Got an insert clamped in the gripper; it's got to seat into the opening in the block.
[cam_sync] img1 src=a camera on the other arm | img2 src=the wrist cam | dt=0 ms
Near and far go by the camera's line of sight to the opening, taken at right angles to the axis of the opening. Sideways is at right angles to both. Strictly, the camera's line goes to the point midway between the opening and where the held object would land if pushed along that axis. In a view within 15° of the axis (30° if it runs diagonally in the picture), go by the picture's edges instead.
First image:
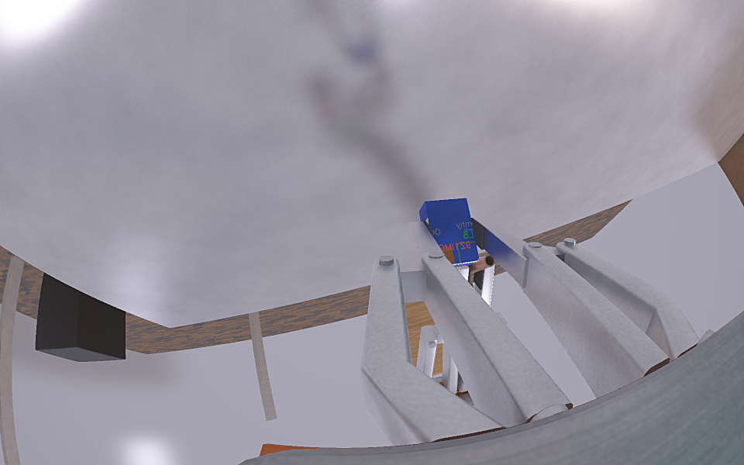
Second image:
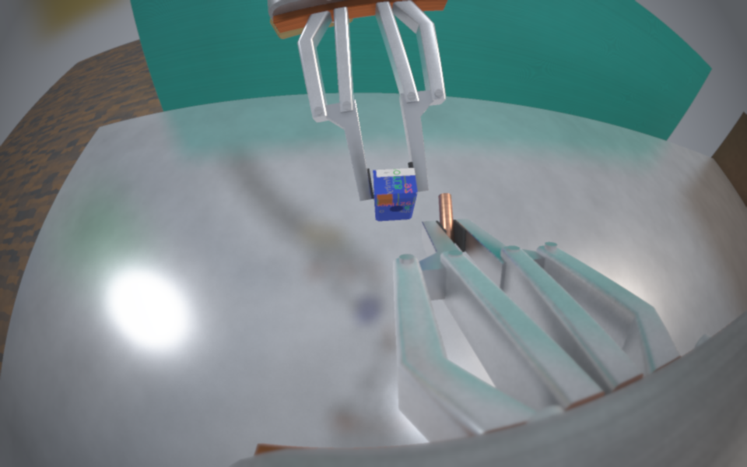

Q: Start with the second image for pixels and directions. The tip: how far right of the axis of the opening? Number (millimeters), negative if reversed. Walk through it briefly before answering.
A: Tip at [444, 196], opening at [396, 208]
Gap along the axis ≈ 0.5 mm
Pushed straight in, it lands at [444, 195]
Its miss has a component of 49.6 px right
Scale that way ≈ 1.97 px/mm
Offset = 49.6 / 1.97 = 25.2 mm
So: 25.2
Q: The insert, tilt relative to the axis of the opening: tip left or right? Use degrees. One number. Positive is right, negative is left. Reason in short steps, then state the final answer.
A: Tip at [444, 196]
10 mm back along its center line: [446, 214]
If it were straight, that would be at [448, 214]
The difference has a component of 2.0 px left
At about 2.07 px/mm, that's 2.0 / 2.07 = 1.0 mm
Its back end leans asin(1.0 / 10) = 6° that way, so its tip points right
So: 6
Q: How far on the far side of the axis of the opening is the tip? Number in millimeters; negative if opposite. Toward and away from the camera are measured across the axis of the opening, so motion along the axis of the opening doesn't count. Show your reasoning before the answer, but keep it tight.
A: The second image: tip at [444, 196], opening at [396, 208]
The first image: tip at [489, 260], opening at [444, 242]
Let g be the gap along the axis, d the offset away from the second image's camera, and s the offset to the right in the second image
s ≈ 25.2 mm
In the second image it looks -3.8 mm out along the axis: 0.91 g + 0.42 d - 0.04 s = -3.8
In the first image it looks -12.6 mm out along the axis: 0.36 g - 0.61 d - 0.7 s = -12.6
Solving: g = 0.6 mm, d = -7.9 mm
So: -7.9
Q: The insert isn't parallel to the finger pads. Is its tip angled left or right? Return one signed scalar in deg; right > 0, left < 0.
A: 6
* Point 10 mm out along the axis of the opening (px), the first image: [439, 247]
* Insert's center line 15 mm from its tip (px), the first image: [476, 265]
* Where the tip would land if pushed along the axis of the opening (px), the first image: [490, 260]
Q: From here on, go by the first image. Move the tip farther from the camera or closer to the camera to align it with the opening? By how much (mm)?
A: 17.5 mm closer
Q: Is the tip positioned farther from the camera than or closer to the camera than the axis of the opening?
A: Farther
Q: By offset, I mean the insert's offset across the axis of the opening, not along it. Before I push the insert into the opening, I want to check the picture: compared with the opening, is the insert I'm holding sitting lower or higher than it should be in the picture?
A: lower
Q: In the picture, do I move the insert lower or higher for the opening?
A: Move it higher in the picture.
